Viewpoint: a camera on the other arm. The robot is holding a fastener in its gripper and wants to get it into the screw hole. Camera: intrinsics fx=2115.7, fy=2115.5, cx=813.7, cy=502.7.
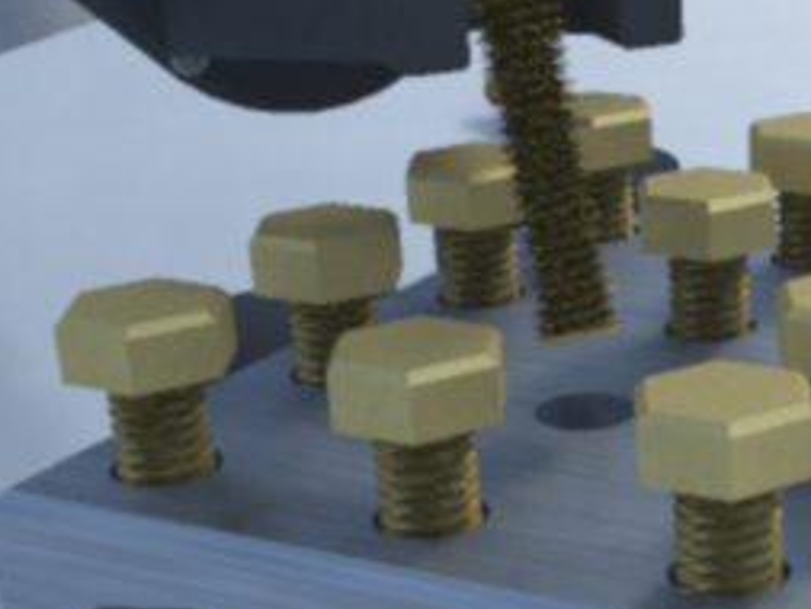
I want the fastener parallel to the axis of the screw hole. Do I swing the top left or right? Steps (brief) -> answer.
Leading end at (580, 337)
30 mm back along its center line: (524, 55)
If it were straight, that would be at (563, 57)
The difference has a component of 39.7 px left
At about 9.79 px/mm, that's 39.7 / 9.79 = 4.1 mm
Its top leans asin(4.1 / 30) = 8° that way, so its leading end points right
Answer: right

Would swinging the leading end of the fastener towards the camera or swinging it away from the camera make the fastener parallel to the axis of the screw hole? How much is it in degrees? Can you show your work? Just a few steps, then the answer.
If it were straight, the fastener would be seen about 71° from end-on
It's seen about 86° from end-on
Its top leans 86 - 71 = 15° away from the camera, so its leading end points towards the camera
Answer: 15° away

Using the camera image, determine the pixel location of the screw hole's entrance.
(585, 411)

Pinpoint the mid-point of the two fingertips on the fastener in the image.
(546, 13)

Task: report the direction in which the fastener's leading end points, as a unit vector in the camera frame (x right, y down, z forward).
[0.18, 0.97, 0.17]

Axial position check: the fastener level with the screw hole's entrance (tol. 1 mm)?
no

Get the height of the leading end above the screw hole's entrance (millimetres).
8.7
